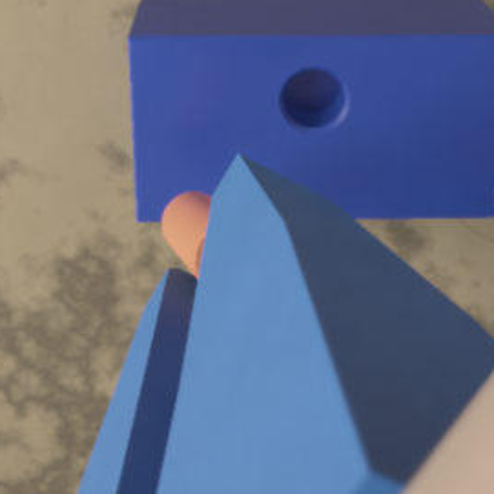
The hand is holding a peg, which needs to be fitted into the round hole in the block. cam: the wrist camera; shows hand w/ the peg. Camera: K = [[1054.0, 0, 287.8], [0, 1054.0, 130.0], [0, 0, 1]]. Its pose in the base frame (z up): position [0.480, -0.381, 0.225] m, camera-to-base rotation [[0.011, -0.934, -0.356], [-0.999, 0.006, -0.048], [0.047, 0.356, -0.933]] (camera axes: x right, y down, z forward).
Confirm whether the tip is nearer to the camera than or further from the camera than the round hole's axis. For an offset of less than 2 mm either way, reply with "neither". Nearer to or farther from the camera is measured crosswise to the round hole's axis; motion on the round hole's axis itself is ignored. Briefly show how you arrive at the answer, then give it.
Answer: Tip at (193, 223), round hole at (314, 100)
Gap along the axis ≈ 18.4 mm
Pushed straight in, it lands at (197, 182)
Its miss has a component of 76.2 px further from the camera
Scale that way ≈ 4.74 px/mm
Offset = 76.2 / 4.74 = 16.1 mm
=> further
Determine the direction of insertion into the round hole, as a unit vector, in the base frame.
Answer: [0.00, 0.00, -1.00]
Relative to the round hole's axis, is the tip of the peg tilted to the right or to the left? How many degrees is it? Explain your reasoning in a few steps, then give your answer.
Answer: Tip at (193, 223)
10 mm back along its center line: (202, 230)
If it were straight, that would be at (191, 248)
The difference has a component of 11.5 px to the right
At about 5.79 px/mm, that's 11.5 / 5.79 = 2.0 mm
Its tail end leans asin(2.0 / 10) = 12° that way, so its tip points to the left
=> 12 deg left
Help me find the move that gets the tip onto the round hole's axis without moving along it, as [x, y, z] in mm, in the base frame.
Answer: [17.1, -23.0, 0.0]
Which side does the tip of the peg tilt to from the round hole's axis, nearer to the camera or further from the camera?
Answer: further
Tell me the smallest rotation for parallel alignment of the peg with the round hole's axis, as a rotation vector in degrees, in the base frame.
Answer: [-11, -18, 0]
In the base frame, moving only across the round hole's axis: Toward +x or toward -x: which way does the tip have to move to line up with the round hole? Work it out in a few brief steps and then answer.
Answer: Move to the right ≈ 23.8 mm, along [0.04, -1.00, 0.00]
Move further from the camera ≈ -16.1 mm, along [-1.00, -0.04, 0.00]
x: 23.8 × 0.04 + -16.1 × -1.0 = 17.1 mm
=> +x
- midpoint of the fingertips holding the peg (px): (237, 251)
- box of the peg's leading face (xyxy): [162, 191, 224, 254]
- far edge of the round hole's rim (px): (315, 129)
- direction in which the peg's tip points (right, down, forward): [-0.23, -0.04, 0.97]
